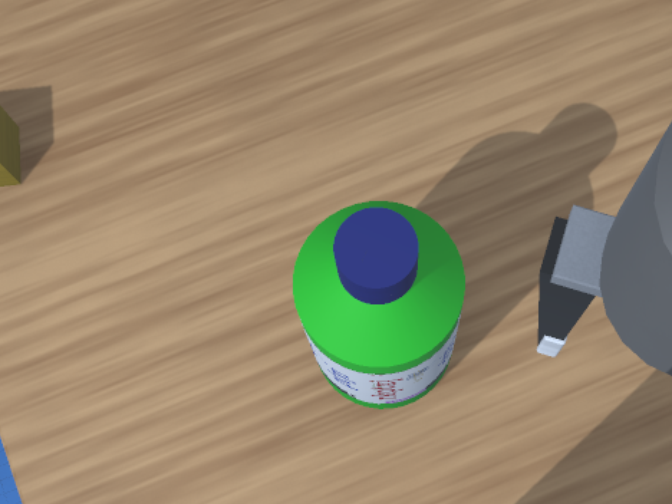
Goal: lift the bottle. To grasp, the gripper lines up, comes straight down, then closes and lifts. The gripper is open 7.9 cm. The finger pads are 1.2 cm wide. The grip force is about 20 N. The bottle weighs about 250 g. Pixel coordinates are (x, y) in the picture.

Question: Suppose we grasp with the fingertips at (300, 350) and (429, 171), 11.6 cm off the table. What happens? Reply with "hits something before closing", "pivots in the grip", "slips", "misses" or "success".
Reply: success
